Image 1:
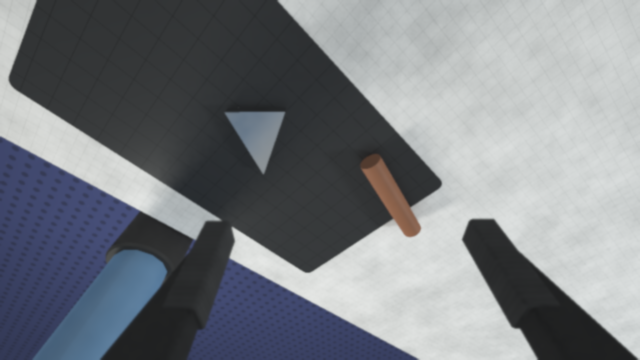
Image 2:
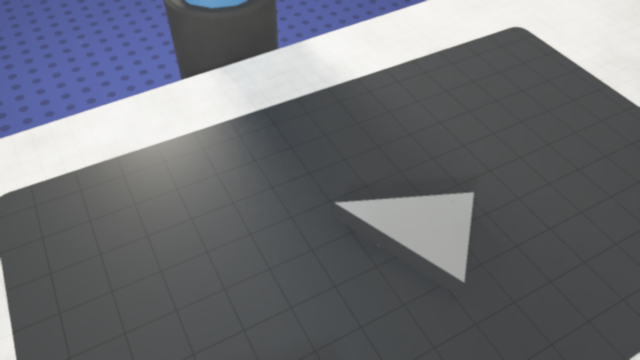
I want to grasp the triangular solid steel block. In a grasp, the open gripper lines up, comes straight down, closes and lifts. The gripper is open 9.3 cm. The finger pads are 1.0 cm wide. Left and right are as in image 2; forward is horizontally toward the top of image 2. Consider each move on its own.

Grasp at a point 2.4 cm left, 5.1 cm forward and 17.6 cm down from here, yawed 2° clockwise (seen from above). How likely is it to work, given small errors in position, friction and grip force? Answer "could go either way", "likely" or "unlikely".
unlikely

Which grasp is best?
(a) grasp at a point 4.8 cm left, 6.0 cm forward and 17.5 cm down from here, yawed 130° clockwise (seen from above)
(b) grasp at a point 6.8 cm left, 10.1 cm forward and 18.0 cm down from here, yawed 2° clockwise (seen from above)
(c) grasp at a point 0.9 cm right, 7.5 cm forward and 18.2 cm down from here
(c)
